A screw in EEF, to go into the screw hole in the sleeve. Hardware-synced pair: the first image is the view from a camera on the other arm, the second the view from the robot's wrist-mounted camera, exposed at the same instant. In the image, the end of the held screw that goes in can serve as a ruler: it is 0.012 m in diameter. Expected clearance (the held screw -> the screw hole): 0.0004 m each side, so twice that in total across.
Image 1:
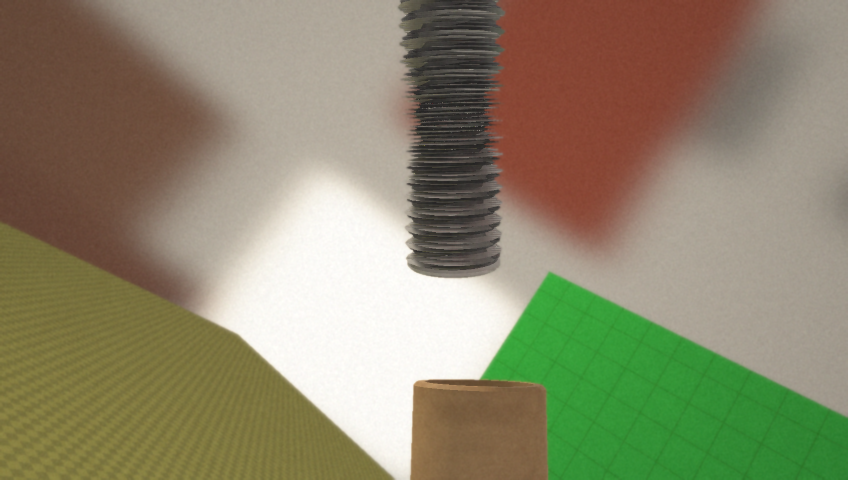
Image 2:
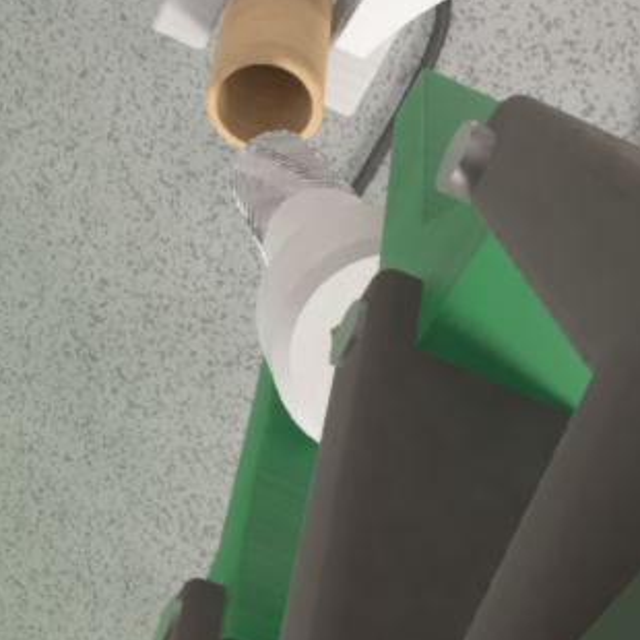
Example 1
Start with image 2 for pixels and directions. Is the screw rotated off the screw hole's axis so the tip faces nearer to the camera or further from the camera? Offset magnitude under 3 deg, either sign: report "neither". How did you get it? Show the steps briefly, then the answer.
Tip at [278, 176]
50 mm back along its center line: [352, 292]
If it were straight, that would be at [240, 476]
The difference has a component of 161.9 px nearer to the camera
At about 8.12 px/mm, that's 161.9 / 8.12 = 19.9 mm
Its back end leans asin(19.9 / 50) = 23° that way, so its tip points further from the camera
Final answer: Further
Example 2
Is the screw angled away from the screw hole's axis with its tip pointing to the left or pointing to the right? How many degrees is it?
9 deg left
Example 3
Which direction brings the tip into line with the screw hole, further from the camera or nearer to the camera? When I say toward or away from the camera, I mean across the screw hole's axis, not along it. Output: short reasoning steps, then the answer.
Image 2: tip at [278, 176], screw hole at [264, 106]
Image 1: tip at [453, 265], screw hole at [478, 382]
Let g be the gap along the axis, d the offset away from image 2's camera, and s the offset to the right in image 2
s ≈ 3.0 mm
In image 2 it looks 8.3 mm out along the axis: 0.53 g + 0.85 d - 0.01 s = 8.3
In image 1 it looks 13.9 mm out along the axis: 1.0 g + 0.05 d - 0.02 s = 13.9
Solving: g = 13.9 mm, d = 1.1 mm
Final answer: Nearer
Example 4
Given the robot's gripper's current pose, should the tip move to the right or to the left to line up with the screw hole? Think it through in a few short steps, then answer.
Tip at [278, 176], screw hole at [264, 106]
Gap along the axis ≈ 13.9 mm
Pushed straight in, it lands at [285, 116]
Its miss has a component of 22.8 px to the right
Scale that way ≈ 7.72 px/mm
Offset = 22.8 / 7.72 = 3.0 mm
Final answer: Left
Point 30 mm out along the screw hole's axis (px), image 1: [480, 142]
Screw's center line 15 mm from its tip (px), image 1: [452, 141]
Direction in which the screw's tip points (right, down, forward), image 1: [0.02, 0.97, 0.23]
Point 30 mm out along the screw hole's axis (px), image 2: [243, 245]
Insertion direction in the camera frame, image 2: [0.04, -0.57, 0.82]
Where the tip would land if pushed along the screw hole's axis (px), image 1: [451, 381]
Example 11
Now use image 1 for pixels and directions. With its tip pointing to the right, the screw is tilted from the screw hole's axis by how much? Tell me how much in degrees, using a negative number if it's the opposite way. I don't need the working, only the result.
1
